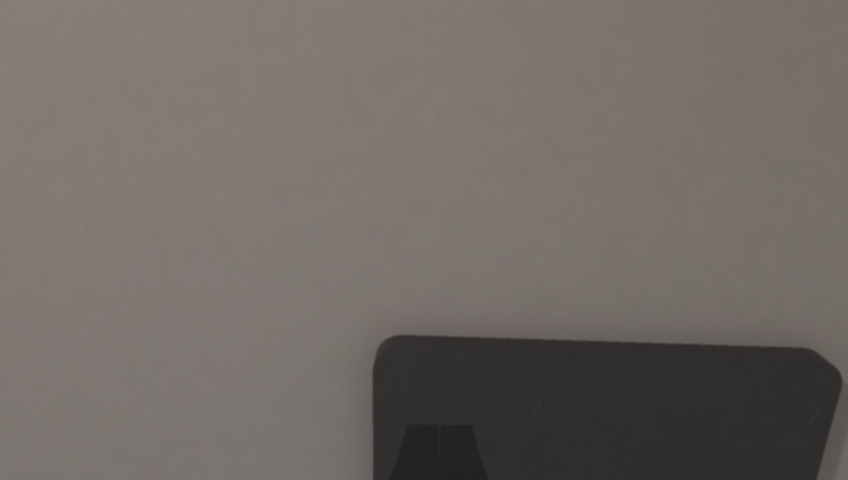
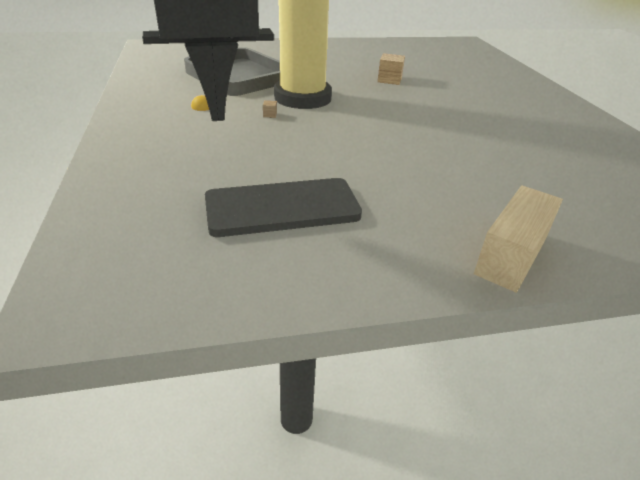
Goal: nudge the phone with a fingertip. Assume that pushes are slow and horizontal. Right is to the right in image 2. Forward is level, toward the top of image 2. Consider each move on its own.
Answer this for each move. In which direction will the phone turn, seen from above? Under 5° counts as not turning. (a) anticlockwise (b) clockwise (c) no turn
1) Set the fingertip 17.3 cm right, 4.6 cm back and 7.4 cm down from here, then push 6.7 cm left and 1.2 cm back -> b
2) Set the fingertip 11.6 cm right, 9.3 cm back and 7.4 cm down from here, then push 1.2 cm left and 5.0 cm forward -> a
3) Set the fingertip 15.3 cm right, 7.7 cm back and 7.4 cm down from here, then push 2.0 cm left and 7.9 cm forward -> a
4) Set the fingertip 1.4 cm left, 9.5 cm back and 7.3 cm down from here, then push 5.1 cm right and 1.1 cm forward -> a
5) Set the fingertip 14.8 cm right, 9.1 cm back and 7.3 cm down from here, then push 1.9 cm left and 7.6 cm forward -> a
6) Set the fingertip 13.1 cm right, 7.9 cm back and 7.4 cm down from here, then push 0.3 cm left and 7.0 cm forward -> a
